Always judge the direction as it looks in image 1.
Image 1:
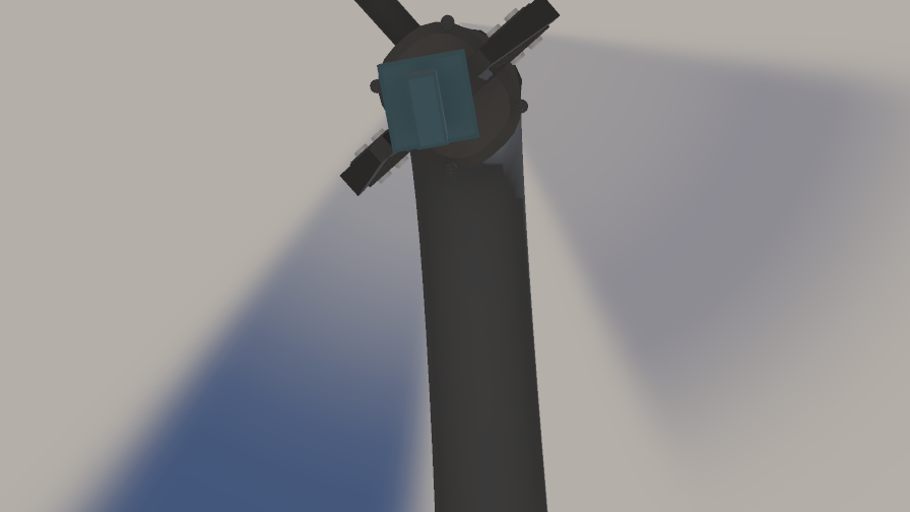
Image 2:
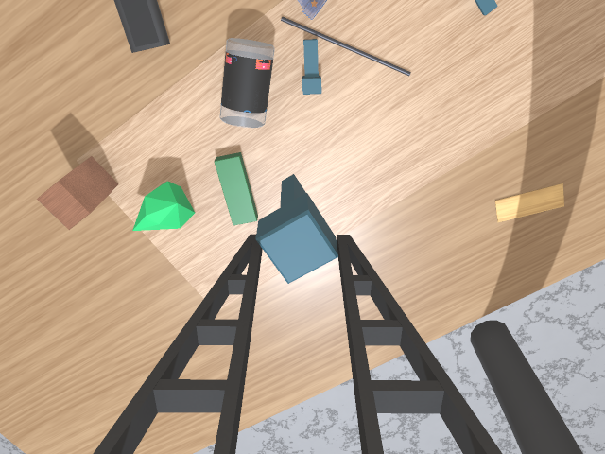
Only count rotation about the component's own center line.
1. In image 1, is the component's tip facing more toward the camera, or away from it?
toward

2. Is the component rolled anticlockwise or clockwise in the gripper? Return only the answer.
clockwise

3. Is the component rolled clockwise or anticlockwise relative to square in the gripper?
clockwise
